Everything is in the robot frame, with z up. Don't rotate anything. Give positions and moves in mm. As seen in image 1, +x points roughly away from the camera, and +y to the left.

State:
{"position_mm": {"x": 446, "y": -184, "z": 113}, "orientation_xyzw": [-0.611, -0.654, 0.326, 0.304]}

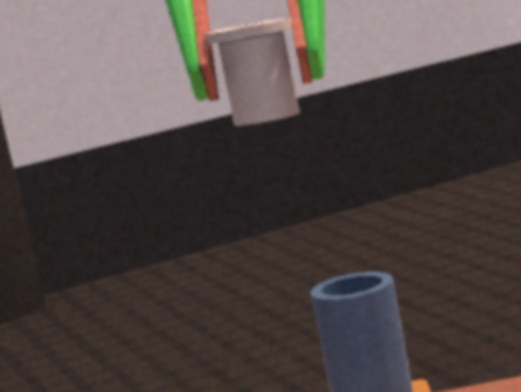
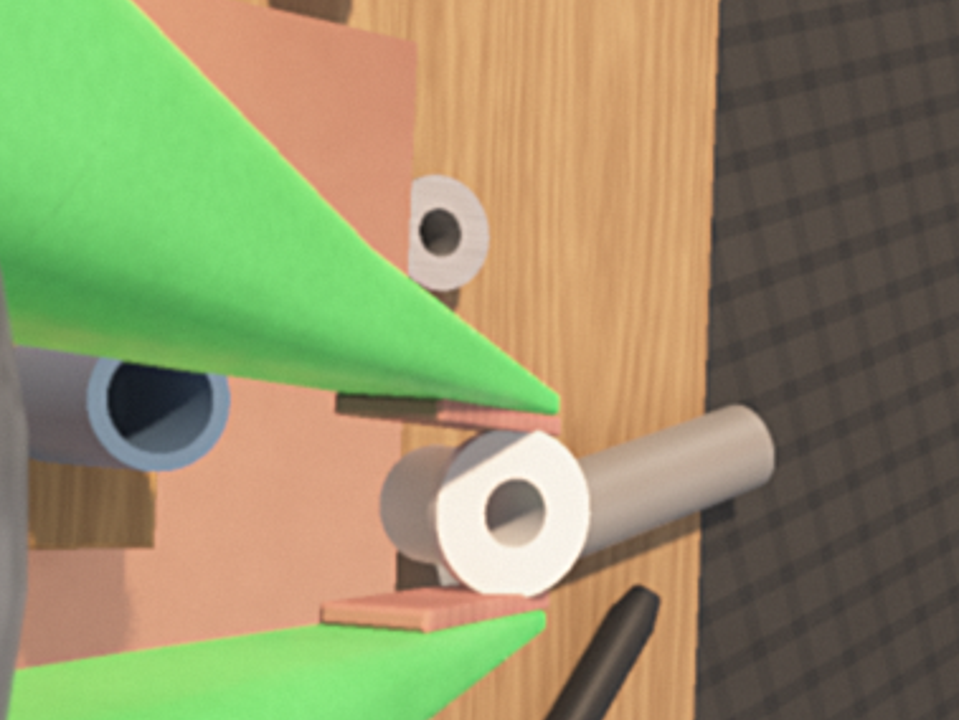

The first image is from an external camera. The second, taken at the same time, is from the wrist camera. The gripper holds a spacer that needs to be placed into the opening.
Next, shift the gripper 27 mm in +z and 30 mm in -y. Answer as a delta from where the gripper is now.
{"x": 0, "y": -30, "z": 27}
